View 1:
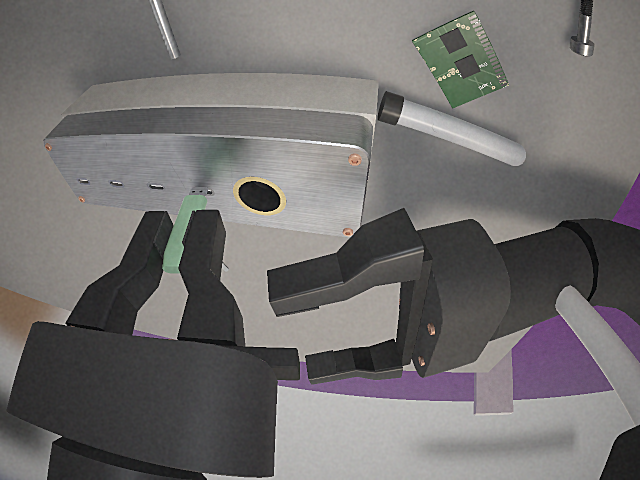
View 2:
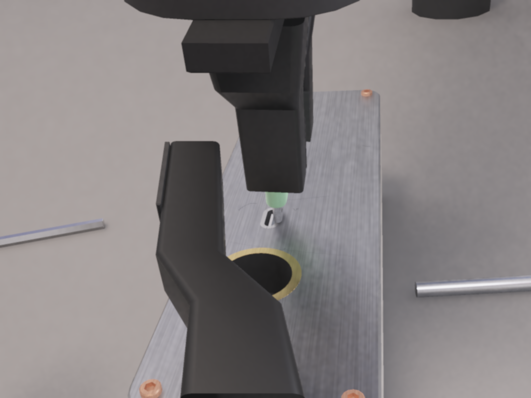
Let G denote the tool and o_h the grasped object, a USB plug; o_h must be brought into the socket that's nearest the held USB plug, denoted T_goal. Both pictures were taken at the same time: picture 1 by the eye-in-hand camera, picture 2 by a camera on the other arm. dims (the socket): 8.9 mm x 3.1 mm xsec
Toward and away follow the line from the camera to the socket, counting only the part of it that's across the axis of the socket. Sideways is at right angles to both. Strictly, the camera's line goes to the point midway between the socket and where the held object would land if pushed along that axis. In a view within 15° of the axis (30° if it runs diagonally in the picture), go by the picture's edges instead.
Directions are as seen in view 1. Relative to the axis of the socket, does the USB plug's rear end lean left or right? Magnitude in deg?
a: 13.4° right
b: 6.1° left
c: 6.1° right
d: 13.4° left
c
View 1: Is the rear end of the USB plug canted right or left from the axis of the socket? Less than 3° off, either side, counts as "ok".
Right
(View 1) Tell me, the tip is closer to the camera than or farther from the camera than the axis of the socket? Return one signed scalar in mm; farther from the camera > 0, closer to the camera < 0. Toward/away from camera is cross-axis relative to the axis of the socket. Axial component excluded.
-1.4
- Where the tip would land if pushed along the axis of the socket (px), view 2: (279, 216)
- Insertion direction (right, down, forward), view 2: [0.10, 0.85, 0.52]
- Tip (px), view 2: (279, 213)
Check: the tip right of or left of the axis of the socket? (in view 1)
Left
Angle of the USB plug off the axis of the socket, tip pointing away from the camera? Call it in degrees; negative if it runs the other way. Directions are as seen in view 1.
8.3
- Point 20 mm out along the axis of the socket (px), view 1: (186, 225)
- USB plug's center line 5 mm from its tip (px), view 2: (278, 201)
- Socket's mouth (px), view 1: (203, 191)
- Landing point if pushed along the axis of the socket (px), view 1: (200, 187)
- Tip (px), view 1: (199, 188)
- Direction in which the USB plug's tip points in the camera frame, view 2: [0.07, 0.75, 0.66]
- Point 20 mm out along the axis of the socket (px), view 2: (263, 158)
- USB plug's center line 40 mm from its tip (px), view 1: (175, 261)
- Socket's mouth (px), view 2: (270, 217)
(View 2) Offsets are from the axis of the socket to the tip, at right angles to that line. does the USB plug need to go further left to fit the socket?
yes
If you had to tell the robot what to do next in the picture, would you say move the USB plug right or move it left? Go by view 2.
I'd say move it left.
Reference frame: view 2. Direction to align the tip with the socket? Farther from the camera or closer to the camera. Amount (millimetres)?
Closer, 0.4 mm
